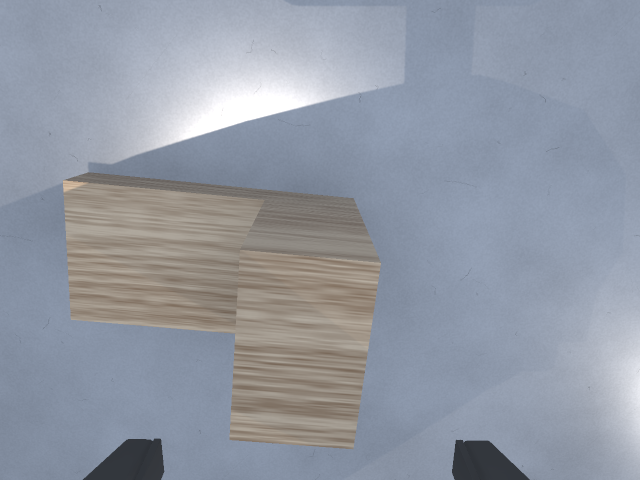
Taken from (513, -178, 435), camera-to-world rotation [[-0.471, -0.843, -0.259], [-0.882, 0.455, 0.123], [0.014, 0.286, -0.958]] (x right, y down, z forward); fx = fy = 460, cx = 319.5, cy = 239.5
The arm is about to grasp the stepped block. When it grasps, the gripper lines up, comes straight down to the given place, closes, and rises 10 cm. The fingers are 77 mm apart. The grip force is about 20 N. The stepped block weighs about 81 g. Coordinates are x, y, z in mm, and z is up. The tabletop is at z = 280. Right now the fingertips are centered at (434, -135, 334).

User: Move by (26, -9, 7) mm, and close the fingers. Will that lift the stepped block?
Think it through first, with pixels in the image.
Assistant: Open fingertips: (123, 380) and (451, 382)
Their height above the table: 61 mm
Way in: clear.
The fingers overlap it by 6 mm from their tips.
Width at the pads: 29 mm
Once gripped, the pads press on it about 5° from head-on.
Weight: about 81 g
Center of mass: (253, 279), 19 mm horizontally from the middle of where it's gripped
The pads can hold that.
Answer: Yes.
